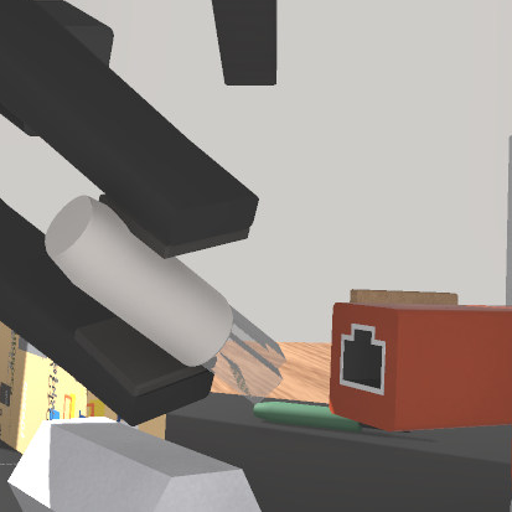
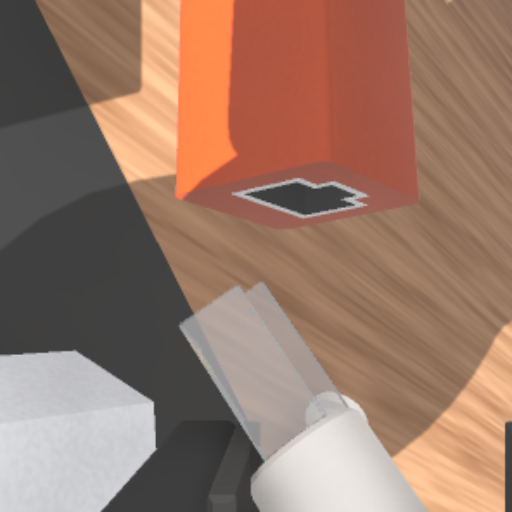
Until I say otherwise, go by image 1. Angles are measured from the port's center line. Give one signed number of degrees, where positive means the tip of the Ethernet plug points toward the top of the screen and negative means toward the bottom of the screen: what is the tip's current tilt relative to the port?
-29
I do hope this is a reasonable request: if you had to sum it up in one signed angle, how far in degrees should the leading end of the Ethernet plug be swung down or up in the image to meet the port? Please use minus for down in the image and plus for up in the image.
+29°
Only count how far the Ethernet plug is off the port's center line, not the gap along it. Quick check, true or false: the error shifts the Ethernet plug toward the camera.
False
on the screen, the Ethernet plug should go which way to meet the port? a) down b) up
b
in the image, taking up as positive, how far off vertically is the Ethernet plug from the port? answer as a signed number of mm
-1 mm
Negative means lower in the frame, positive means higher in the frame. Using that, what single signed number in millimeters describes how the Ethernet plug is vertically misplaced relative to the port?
-1 mm
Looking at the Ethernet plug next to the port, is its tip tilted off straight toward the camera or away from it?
Its tip is tilted off away from the camera.
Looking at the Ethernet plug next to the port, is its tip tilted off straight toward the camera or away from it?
Its tip is tilted off away from the camera.
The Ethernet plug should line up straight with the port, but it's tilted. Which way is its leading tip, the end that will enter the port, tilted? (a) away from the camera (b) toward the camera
a
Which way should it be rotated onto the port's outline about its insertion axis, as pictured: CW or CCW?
CCW
